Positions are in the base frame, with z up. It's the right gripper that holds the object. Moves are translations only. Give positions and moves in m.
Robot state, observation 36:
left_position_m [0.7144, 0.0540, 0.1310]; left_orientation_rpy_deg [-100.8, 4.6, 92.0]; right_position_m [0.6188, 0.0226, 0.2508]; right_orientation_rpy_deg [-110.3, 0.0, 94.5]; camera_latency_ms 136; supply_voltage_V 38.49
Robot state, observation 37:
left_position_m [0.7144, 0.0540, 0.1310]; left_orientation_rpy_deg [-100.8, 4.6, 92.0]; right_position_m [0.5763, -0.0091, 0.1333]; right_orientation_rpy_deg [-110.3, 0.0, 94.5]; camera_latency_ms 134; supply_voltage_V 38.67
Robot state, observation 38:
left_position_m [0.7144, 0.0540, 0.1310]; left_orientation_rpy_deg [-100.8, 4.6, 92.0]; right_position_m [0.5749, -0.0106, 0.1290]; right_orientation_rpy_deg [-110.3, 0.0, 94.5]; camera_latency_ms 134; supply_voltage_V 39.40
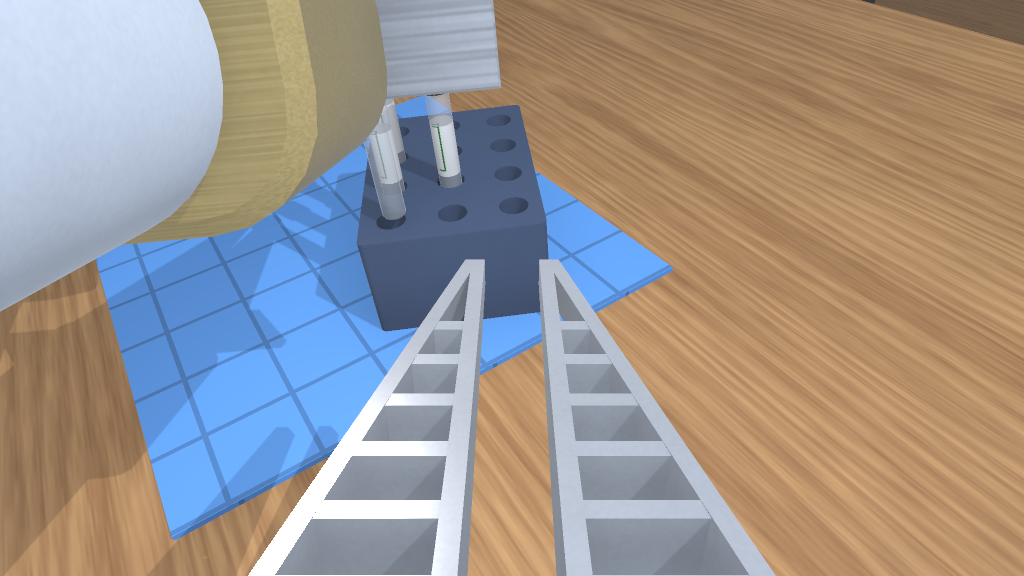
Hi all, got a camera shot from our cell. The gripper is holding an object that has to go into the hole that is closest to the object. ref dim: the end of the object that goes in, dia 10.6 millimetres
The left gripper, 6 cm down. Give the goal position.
[0.7144, 0.0540, 0.0710]
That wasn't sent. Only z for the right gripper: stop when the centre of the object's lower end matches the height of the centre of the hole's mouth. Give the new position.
[0.5749, -0.0106, 0.1257]
